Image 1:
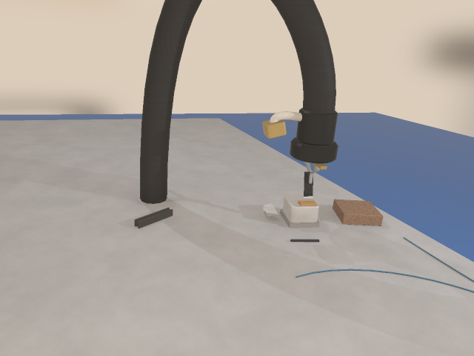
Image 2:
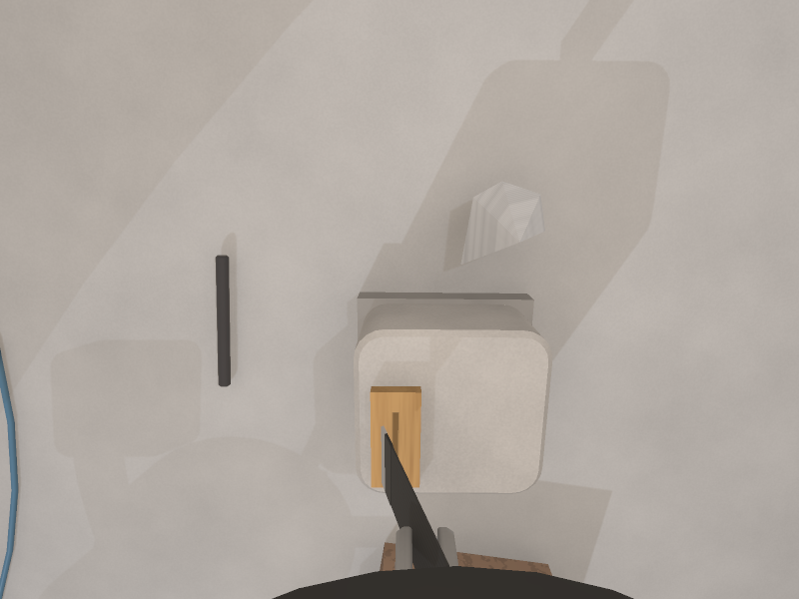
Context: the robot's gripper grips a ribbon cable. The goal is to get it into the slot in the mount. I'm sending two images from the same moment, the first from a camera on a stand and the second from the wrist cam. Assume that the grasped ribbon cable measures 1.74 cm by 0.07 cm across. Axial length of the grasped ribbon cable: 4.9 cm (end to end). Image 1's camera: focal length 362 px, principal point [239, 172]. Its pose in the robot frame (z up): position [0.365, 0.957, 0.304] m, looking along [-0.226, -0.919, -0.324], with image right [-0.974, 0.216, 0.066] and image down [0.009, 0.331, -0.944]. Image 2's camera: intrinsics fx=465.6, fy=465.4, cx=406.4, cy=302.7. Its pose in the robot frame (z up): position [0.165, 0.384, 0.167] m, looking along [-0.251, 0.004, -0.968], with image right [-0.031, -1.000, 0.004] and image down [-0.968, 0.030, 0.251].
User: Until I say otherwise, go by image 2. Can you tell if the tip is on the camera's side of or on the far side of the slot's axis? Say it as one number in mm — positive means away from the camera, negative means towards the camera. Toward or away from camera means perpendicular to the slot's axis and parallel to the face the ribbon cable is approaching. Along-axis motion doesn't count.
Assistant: -1.1

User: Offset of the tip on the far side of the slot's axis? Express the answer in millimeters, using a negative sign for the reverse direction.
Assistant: -1.1

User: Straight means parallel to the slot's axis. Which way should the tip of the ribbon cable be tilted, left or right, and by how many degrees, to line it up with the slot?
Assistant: Right, 16 degrees

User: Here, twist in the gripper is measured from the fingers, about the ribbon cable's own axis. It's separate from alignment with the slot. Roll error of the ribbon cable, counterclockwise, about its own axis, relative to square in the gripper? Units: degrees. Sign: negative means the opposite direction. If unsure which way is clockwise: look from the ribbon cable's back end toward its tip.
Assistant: 0
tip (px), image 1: [308, 198]
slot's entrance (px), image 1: [307, 202]
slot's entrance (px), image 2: [395, 441]
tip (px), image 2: [382, 454]
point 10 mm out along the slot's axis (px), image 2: [394, 461]
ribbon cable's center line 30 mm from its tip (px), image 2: [414, 531]
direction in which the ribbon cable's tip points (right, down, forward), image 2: [-0.28, -0.24, 0.93]
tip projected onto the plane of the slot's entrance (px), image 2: [384, 437]
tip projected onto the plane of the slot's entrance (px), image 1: [307, 202]
